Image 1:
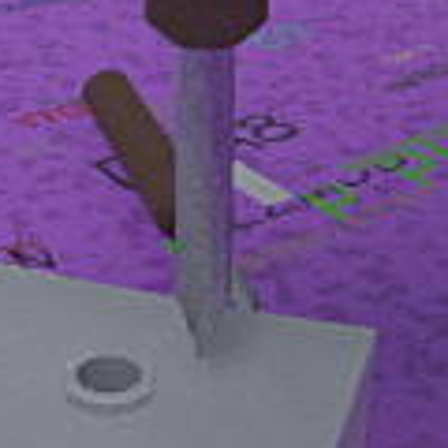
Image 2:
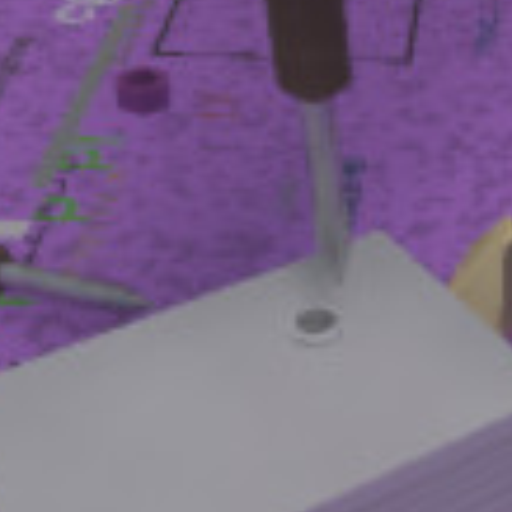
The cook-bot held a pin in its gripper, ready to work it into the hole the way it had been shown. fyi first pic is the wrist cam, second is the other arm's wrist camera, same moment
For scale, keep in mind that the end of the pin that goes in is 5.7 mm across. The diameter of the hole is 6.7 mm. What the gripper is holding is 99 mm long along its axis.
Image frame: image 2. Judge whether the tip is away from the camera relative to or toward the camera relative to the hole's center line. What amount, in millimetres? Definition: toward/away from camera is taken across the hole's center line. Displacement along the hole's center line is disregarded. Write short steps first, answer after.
Image 2: tip at x=339, y=286, hole at x=315, y=320
Image 1: tip at x=201, y=356, hole at x=109, y=374
Let g be the gap along the axis, d the offset away from image 2's camera, and s the offset to the right in image 2
s ≈ 4.5 mm
In image 2 it looks 5.5 mm out along the axis: 0.79 g + 0.61 d - 0.01 s = 5.5
In image 1 it looks 9.5 mm across the axis (right is positive): 0.73 d + 0.68 s = 9.5
Solving: g = 0.2 mm, d = 8.8 mm
Answer: 8.8 mm away
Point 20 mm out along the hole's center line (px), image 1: x=108, y=210
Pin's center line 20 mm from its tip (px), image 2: x=326, y=185
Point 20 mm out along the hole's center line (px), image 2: x=303, y=218
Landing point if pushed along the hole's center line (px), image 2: x=339, y=286
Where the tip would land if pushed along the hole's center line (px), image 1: x=201, y=357
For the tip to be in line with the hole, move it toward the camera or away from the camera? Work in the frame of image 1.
Toward
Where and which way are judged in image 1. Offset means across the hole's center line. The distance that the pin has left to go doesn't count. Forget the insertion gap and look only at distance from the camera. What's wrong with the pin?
Too far from the camera.
